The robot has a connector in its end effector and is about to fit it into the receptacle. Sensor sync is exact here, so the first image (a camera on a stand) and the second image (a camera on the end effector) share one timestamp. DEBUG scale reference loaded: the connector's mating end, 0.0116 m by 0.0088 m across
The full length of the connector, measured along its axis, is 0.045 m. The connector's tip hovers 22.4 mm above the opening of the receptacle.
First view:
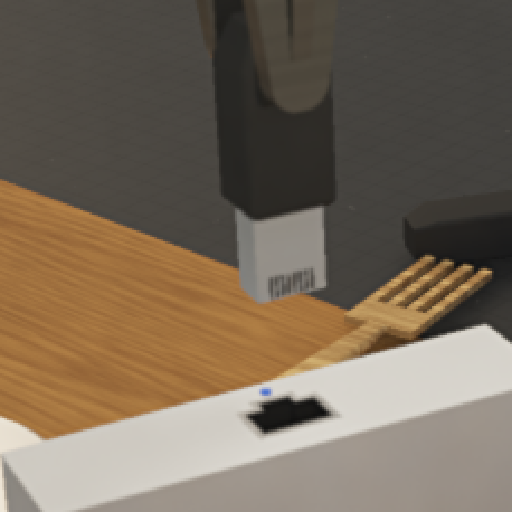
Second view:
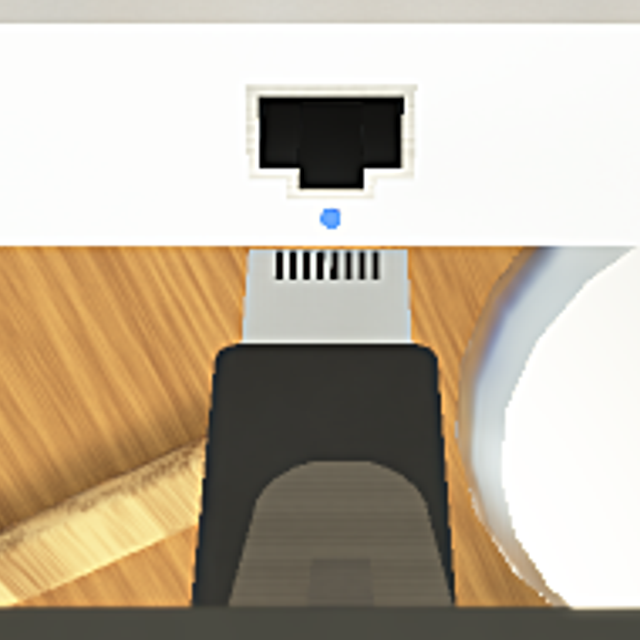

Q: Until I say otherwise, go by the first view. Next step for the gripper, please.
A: It's lined up and straight, so push it straight in.
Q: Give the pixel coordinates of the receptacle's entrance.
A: x=288, y=415
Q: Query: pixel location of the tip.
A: x=283, y=288
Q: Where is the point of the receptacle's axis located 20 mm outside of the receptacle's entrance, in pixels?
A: x=282, y=302
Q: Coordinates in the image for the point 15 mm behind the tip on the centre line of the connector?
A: x=278, y=199
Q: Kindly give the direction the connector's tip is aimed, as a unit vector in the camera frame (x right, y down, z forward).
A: [0.06, 0.93, 0.37]
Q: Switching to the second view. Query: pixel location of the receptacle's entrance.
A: x=330, y=132
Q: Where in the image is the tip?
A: x=327, y=284
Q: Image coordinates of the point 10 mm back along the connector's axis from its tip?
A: x=327, y=367
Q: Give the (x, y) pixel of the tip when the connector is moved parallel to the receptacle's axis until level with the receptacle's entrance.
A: x=329, y=131
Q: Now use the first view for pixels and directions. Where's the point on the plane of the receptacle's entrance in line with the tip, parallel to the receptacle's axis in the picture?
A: x=289, y=415
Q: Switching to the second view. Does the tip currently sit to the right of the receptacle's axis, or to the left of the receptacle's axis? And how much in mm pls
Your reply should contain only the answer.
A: 0.1 mm left
